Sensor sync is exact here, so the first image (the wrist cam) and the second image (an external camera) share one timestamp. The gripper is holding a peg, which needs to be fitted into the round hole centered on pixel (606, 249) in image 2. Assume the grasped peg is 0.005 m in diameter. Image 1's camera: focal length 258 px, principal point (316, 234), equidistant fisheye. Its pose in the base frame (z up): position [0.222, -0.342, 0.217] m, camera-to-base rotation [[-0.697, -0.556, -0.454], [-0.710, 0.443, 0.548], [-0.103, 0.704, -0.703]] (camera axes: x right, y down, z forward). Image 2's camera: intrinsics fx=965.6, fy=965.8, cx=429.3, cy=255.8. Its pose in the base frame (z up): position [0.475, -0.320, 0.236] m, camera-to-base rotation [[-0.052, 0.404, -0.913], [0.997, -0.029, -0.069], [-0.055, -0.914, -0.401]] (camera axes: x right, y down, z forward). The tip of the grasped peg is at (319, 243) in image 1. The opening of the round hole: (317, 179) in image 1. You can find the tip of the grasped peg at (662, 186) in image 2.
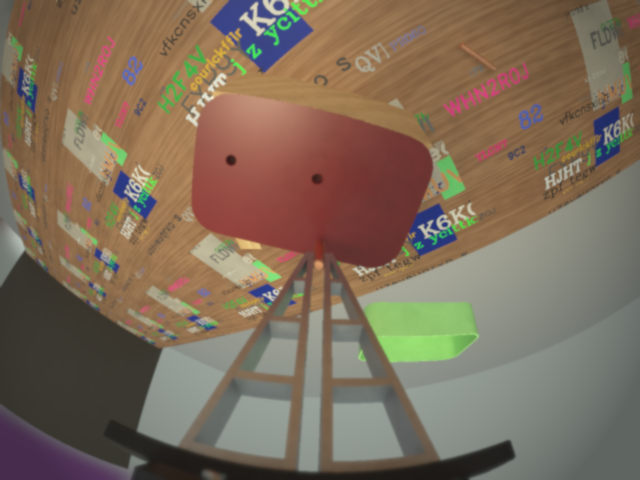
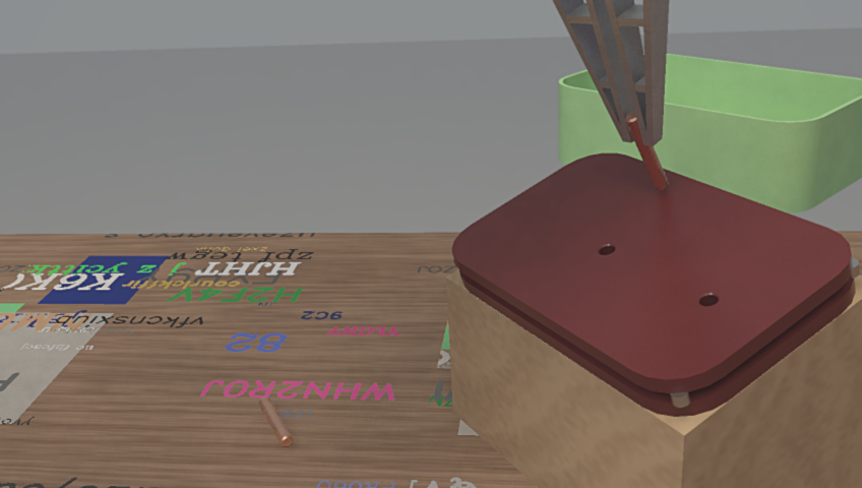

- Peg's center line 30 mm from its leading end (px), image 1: (318, 263)
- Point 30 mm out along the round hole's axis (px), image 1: (315, 199)
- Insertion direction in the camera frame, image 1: [0.03, -0.47, 0.88]
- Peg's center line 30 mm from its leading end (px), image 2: (634, 122)
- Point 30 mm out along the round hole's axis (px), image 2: (585, 173)
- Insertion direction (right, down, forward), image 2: [0.31, 0.80, 0.51]
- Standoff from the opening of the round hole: 1.7 mm
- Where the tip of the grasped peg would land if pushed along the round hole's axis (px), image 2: (663, 190)
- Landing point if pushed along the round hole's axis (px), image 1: (319, 241)
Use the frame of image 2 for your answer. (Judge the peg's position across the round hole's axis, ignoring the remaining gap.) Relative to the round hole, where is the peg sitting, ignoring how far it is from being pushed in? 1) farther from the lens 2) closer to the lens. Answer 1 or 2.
1
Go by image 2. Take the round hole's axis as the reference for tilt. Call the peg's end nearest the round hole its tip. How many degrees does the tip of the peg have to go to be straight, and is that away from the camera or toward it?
9°, toward the camera
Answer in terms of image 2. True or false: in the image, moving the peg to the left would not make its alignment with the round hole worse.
True
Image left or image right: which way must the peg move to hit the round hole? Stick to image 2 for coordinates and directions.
Image left
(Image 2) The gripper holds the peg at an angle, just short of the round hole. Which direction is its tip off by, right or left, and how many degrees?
Right, 8 degrees
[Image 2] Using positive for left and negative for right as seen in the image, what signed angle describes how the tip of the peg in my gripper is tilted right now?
-8°
